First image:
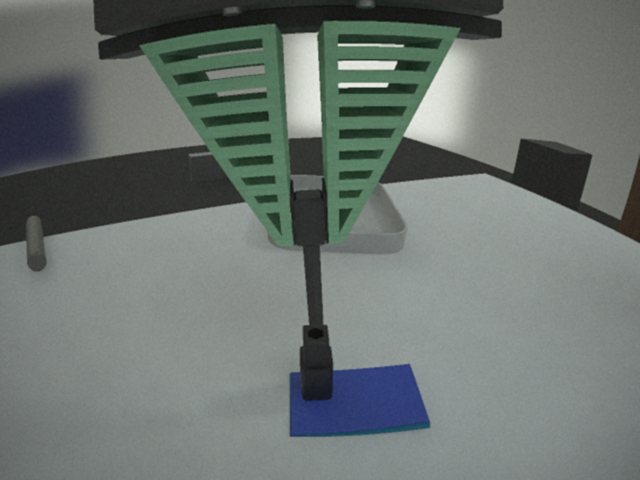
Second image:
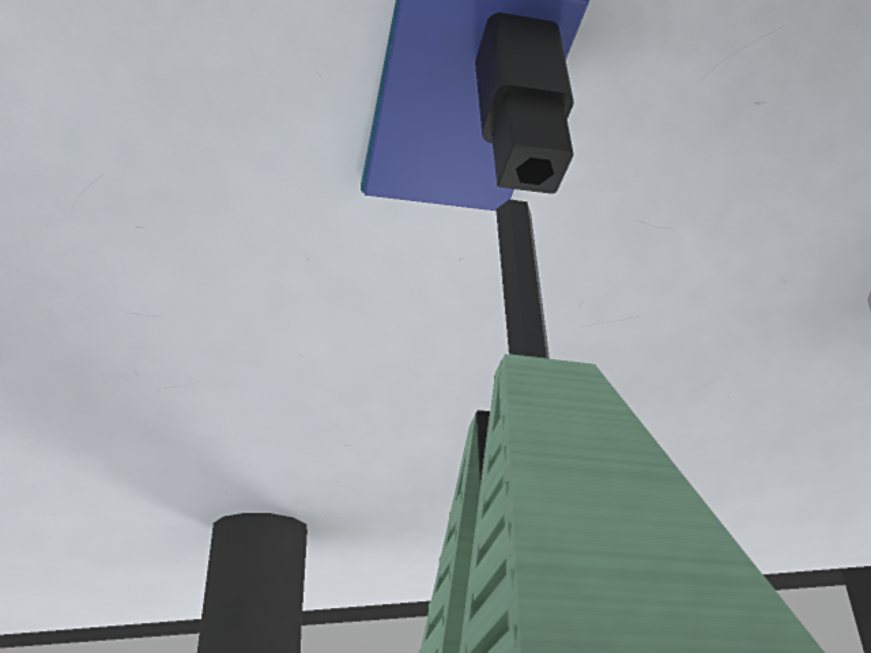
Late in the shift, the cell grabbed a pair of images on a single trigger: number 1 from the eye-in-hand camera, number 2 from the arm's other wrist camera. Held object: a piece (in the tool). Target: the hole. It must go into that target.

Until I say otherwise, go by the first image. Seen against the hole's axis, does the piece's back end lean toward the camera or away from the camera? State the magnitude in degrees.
Toward, 1°
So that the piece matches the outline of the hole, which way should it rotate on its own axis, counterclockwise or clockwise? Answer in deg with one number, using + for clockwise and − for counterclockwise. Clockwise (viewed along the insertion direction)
-1
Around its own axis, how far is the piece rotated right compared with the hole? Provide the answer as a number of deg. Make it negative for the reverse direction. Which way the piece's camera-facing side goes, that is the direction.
-1
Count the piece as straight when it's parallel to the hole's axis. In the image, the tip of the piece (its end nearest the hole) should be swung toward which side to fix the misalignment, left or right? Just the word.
left
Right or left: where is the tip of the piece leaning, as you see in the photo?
right
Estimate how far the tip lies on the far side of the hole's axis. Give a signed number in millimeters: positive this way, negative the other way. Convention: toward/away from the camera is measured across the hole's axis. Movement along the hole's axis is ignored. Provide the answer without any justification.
-5
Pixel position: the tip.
(316, 322)
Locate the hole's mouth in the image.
(315, 333)
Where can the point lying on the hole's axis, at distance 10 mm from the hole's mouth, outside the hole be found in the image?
(315, 316)
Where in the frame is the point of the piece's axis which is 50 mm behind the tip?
(309, 211)
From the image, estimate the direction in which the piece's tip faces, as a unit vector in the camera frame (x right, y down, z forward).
[0.04, 0.89, 0.46]
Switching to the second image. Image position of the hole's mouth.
(534, 171)
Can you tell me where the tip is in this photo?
(513, 211)
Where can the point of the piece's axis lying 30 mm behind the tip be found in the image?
(527, 338)
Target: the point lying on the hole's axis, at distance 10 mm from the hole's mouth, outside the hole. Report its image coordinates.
(540, 208)
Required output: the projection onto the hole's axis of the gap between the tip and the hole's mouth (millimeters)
12 mm
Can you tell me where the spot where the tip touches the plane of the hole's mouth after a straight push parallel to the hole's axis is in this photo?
(508, 168)
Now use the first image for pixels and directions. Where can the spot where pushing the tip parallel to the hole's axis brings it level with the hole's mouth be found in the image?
(316, 341)
